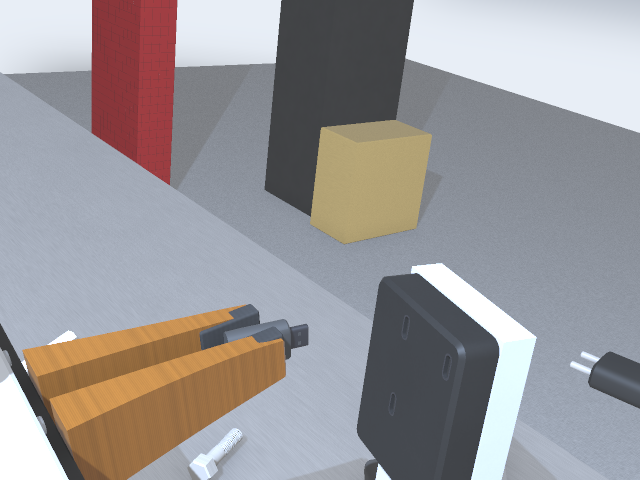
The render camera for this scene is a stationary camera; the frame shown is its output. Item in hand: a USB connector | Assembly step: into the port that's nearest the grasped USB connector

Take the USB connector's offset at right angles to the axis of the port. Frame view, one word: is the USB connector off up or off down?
up

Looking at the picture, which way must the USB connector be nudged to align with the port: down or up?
Down

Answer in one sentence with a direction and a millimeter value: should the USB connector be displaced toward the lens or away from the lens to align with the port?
It should be displaced 5.4 mm away from the lens.

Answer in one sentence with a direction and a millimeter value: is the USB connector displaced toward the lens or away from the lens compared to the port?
It is displaced 5.4 mm toward the lens.

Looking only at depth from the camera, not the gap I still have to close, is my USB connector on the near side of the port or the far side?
It's on the near side.

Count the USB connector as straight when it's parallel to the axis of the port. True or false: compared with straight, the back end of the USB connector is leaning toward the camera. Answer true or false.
false

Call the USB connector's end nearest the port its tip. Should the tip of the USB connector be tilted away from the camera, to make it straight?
Yes

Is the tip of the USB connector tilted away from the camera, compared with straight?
No

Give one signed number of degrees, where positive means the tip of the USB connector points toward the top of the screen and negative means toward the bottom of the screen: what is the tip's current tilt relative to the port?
4

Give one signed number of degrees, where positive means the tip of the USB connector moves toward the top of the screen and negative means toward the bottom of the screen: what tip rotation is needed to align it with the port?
-4
